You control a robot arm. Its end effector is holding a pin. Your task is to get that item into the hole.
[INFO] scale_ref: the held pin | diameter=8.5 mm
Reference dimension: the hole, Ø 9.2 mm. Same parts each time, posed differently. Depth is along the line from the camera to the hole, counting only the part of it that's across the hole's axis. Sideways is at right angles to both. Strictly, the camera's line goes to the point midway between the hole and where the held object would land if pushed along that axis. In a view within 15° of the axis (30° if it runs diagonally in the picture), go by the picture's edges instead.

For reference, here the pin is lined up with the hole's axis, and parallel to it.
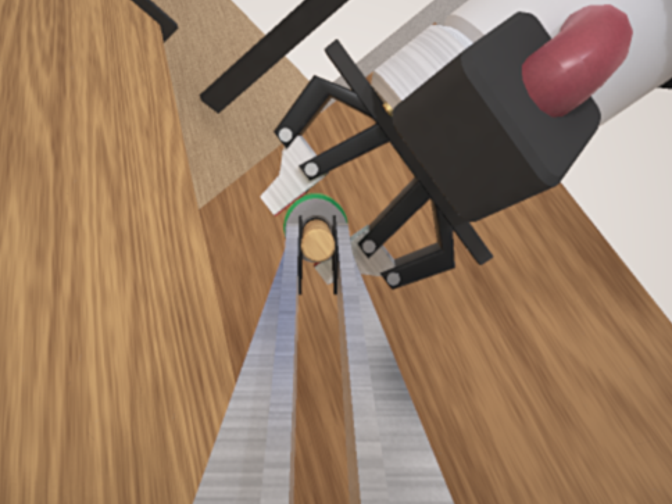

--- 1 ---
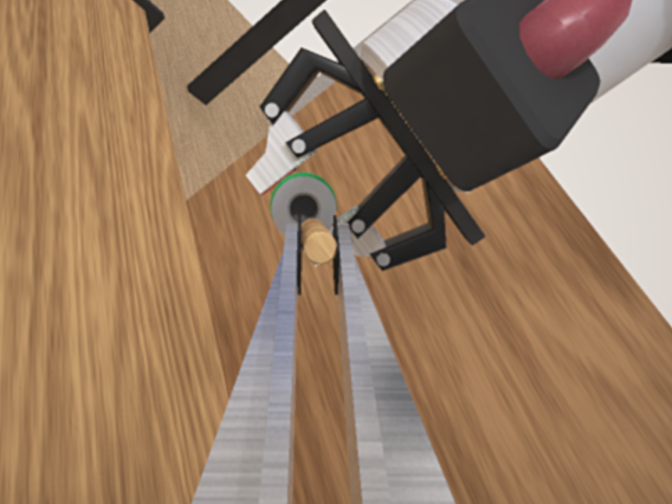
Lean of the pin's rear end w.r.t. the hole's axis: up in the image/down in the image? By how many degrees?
Down, 2°
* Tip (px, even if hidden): (312, 231)
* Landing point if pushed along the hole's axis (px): (311, 231)

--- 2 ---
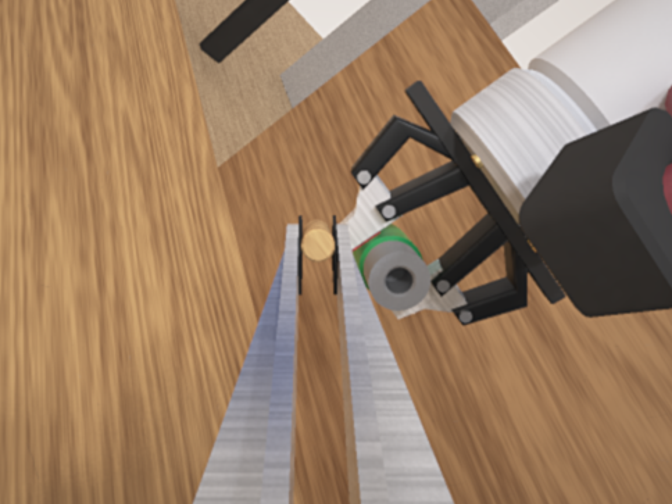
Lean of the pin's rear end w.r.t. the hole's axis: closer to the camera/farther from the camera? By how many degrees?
Closer, 5°
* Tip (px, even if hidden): (316, 233)
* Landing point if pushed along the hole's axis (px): (316, 231)

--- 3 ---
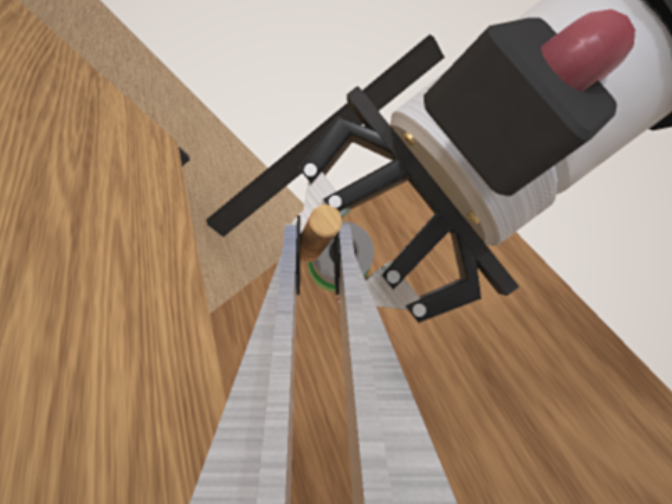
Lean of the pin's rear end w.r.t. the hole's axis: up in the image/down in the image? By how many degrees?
Up, 7°
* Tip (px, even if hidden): (307, 249)
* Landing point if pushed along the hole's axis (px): (308, 251)

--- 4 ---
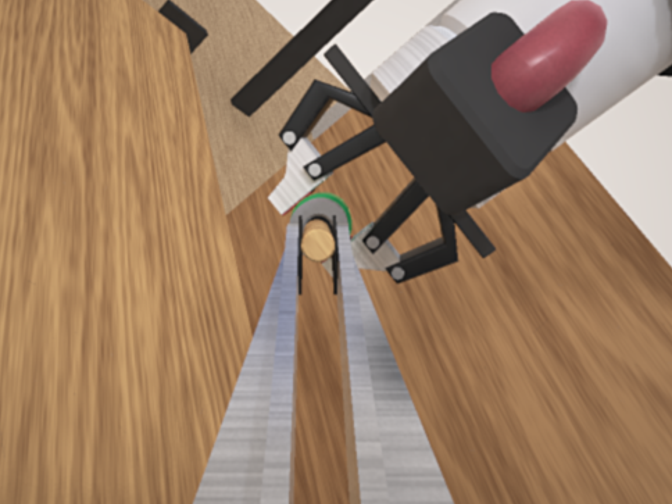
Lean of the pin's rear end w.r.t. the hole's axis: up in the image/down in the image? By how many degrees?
0°
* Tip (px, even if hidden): (316, 233)
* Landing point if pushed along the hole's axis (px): (318, 229)

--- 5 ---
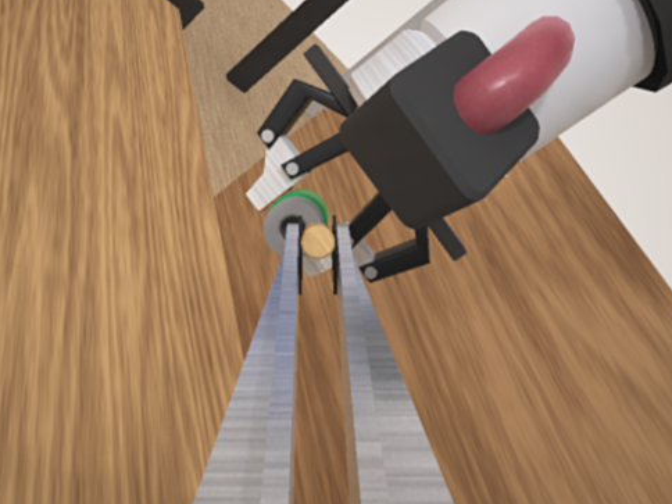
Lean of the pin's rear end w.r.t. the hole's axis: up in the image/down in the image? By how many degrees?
Up, 5°
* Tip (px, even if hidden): (316, 235)
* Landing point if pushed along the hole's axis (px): (318, 228)

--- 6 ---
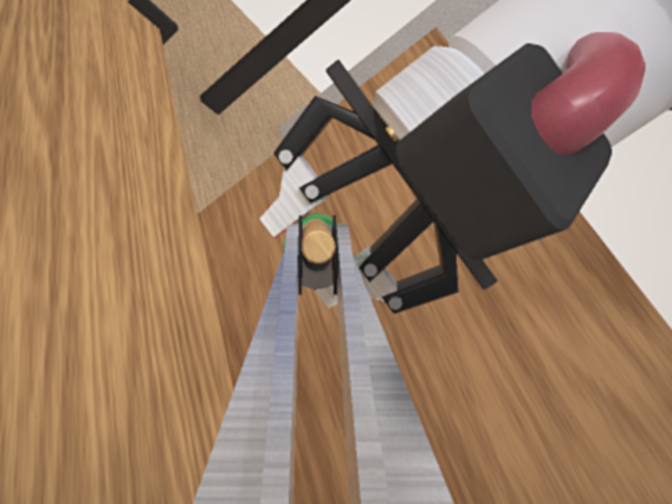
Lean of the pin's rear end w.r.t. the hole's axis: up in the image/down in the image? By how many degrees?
Down, 1°
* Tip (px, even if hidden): (316, 232)
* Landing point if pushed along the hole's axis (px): (315, 232)

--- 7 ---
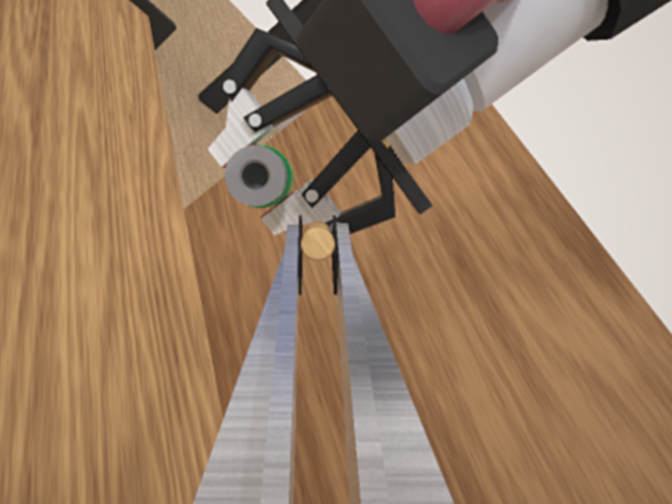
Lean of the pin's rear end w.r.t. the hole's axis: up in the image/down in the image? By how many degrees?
Up, 1°
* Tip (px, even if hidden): (317, 234)
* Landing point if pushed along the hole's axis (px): (316, 230)
